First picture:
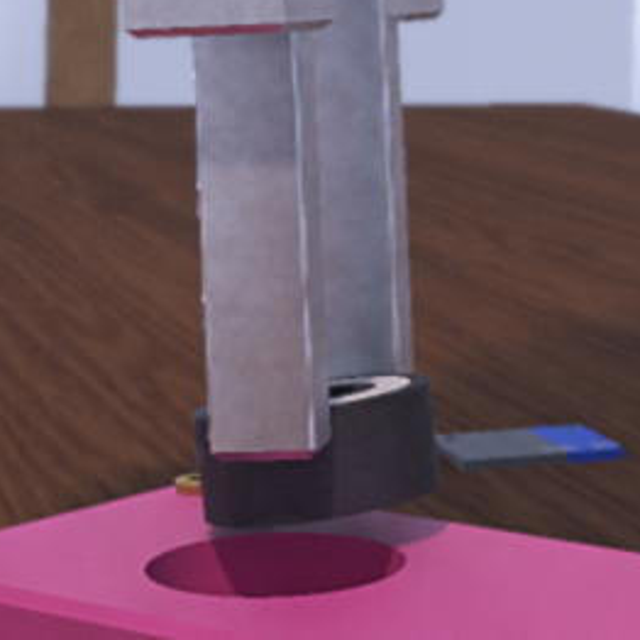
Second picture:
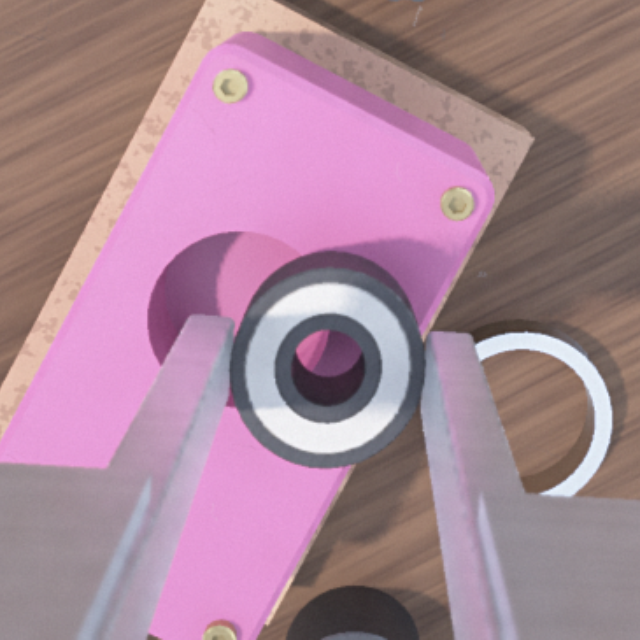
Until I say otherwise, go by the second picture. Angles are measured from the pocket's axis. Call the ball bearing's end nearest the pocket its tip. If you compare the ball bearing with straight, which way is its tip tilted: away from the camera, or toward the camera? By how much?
Away from the camera, 8 degrees
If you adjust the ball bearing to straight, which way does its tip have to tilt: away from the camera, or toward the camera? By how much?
Toward the camera, 8 degrees
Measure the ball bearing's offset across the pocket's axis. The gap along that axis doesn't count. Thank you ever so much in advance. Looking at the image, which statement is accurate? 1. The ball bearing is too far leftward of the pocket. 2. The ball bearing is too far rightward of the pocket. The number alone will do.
2
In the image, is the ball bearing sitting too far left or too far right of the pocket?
Right
